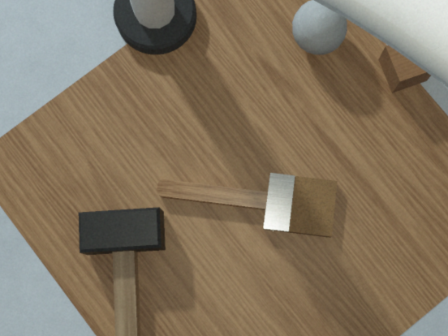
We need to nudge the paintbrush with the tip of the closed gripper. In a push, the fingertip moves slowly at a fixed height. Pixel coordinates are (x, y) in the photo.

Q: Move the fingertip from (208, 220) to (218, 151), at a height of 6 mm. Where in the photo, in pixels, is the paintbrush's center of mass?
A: (268, 201)

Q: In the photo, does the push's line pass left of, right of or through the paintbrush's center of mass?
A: Left of it

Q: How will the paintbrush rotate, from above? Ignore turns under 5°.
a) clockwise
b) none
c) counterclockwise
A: a
